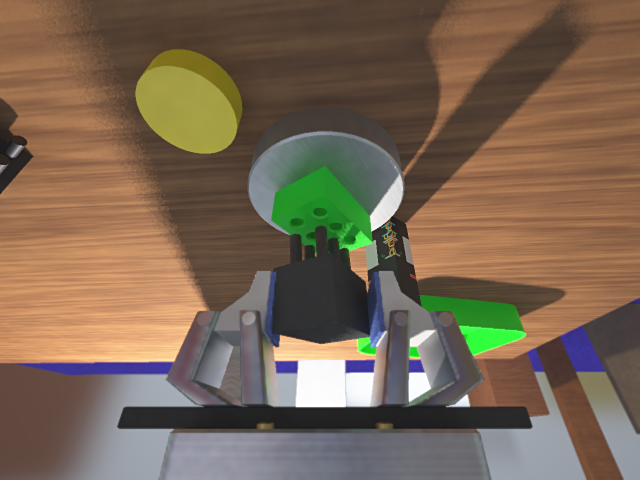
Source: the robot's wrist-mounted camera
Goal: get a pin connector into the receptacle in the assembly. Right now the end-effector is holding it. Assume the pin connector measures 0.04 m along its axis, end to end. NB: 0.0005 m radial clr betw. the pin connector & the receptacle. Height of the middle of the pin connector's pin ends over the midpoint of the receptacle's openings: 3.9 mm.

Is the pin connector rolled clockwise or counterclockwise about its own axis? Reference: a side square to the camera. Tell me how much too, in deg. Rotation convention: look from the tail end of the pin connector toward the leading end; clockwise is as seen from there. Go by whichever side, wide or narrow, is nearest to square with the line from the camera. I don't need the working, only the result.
Counterclockwise, 25°
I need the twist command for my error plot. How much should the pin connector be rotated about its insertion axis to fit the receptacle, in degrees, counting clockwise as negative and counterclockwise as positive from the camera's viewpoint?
8°
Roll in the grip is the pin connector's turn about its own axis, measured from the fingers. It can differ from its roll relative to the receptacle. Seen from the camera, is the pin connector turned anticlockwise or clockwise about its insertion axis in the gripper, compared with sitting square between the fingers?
Anticlockwise
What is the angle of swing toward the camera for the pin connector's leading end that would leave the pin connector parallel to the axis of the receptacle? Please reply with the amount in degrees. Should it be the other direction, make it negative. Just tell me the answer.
-6
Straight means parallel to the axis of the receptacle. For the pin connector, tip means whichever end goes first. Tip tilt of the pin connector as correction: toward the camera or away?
As correction, the tip should be tilted 6° away from the camera.
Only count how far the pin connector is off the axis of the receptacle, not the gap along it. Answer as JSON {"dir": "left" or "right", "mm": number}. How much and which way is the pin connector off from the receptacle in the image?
{"dir": "left", "mm": 1}
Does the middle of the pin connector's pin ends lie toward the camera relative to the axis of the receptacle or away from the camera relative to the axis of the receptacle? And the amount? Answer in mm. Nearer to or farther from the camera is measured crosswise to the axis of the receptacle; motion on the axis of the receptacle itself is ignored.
Away, 3 mm
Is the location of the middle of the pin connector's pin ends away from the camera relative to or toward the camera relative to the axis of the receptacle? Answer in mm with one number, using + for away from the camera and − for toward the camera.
3
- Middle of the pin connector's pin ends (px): (321, 243)
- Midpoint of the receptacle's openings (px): (324, 232)
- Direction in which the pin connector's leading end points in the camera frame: [-0.07, -0.88, 0.47]
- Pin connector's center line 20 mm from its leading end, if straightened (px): (320, 284)
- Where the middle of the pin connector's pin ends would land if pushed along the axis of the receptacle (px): (321, 236)
